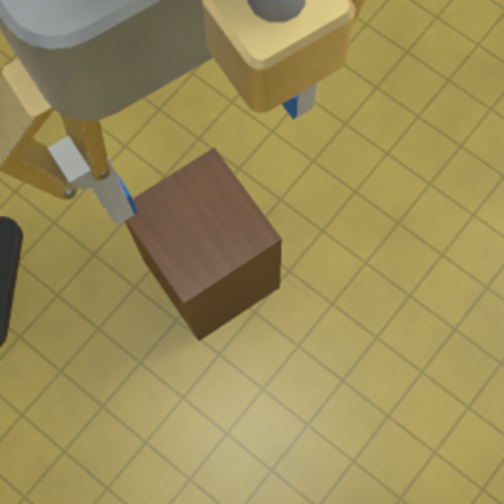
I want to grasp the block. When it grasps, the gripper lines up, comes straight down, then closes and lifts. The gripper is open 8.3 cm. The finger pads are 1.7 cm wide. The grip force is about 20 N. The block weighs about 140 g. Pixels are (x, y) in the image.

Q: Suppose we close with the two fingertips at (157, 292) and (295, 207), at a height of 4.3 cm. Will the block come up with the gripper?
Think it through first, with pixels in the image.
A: Way in: clear.
The fingers overlap it by 3.5 cm from their tips.
Width at the pads: 5.3 cm
Once gripped, the pads press on it head-on.
Weight: about 140 g
Center of mass: (206, 251), 0.6 cm horizontally from the middle of where it's gripped
The pads can hold that.
Answer: Yes
